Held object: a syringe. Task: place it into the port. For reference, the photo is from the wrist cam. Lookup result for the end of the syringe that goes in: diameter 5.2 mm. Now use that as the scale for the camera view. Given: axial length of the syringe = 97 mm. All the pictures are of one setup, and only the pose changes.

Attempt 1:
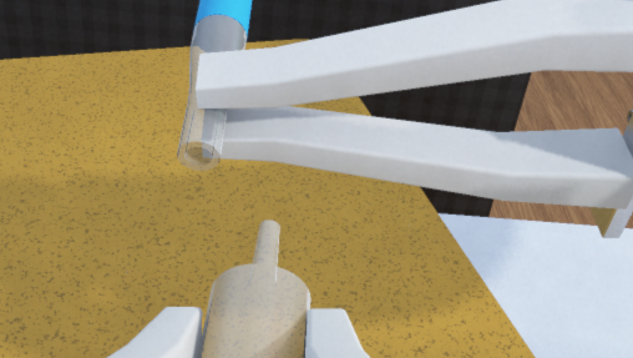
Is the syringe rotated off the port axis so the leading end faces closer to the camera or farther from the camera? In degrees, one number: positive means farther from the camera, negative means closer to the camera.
6

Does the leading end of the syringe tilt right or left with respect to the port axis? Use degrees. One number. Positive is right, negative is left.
3
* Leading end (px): (269, 226)
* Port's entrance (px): (198, 156)
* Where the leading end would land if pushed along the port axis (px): (276, 142)

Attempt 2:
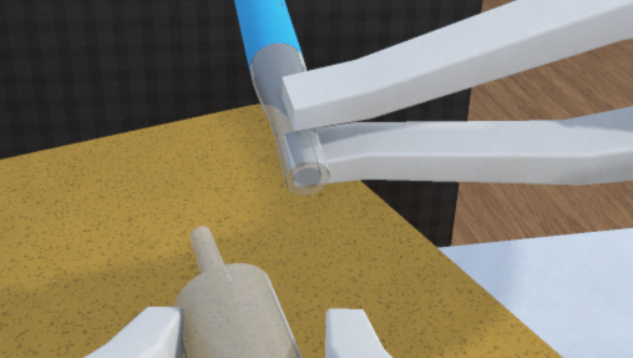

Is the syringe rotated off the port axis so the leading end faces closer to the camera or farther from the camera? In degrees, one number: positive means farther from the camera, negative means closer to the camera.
-1

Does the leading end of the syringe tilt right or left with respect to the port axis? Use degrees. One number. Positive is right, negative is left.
-10
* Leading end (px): (200, 233)
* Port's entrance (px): (307, 178)
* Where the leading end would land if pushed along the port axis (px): (196, 192)

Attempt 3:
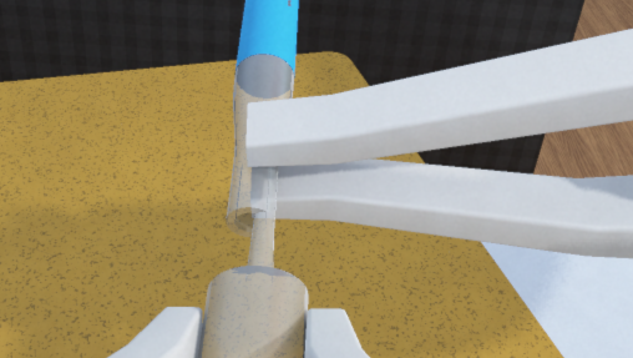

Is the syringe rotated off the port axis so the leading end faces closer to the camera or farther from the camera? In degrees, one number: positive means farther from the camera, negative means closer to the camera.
0

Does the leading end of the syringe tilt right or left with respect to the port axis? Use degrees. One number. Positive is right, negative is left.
0
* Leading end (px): (264, 218)
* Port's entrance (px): (250, 222)
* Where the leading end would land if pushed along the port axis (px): (264, 214)

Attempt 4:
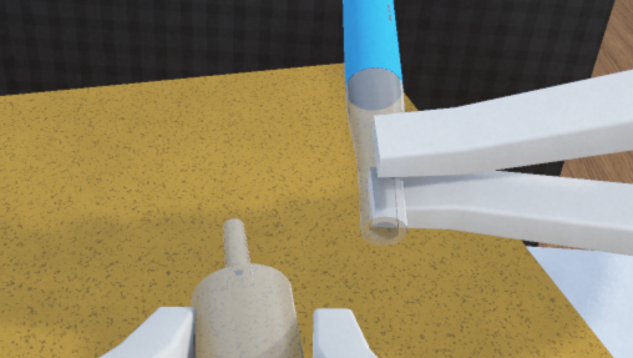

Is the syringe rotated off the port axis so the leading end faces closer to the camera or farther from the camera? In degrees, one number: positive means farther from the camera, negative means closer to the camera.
4

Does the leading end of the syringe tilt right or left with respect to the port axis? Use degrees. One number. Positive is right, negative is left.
-11
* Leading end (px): (233, 225)
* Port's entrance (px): (384, 231)
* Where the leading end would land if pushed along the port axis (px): (234, 211)

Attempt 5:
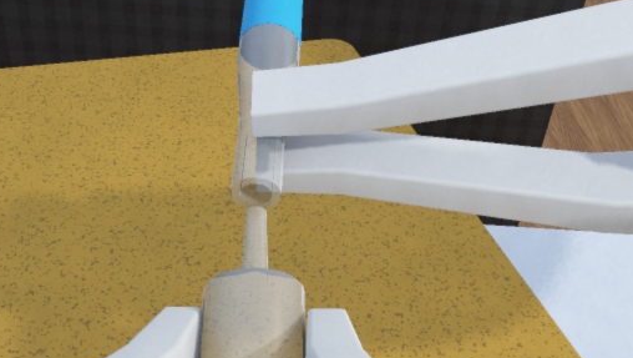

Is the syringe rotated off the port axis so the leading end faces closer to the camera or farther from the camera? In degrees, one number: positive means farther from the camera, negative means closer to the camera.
-4

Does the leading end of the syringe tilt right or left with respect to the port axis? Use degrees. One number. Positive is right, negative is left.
-3
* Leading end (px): (255, 212)
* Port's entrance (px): (255, 194)
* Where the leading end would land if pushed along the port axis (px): (256, 207)

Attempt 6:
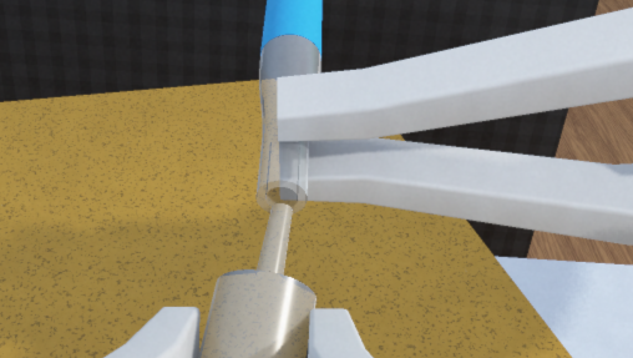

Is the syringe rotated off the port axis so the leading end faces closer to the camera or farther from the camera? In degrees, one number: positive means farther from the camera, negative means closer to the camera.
-13

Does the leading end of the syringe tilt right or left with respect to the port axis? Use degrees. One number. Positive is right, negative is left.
6
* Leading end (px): (282, 208)
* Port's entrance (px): (281, 198)
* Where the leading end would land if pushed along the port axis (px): (282, 206)

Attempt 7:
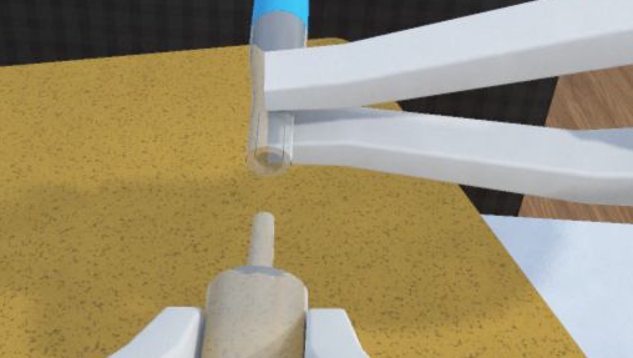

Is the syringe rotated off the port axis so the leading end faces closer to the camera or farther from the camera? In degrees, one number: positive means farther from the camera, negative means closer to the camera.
0

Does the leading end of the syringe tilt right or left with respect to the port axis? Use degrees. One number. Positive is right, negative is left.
0
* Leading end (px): (263, 218)
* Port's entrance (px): (268, 162)
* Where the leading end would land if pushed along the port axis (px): (268, 162)

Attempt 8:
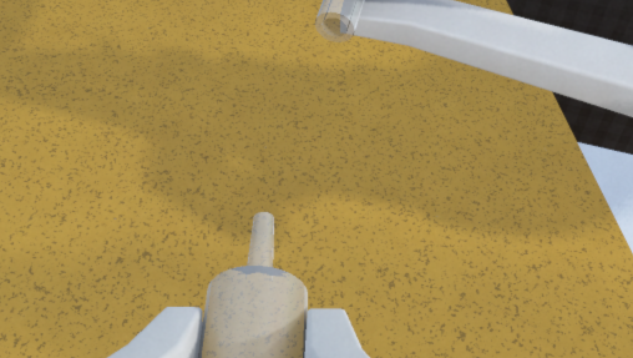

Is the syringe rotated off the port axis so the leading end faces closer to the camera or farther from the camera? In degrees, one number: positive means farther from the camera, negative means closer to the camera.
10

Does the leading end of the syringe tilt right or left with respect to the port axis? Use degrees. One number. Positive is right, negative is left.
-12
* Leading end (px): (263, 218)
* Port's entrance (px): (334, 27)
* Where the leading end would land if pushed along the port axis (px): (328, 35)
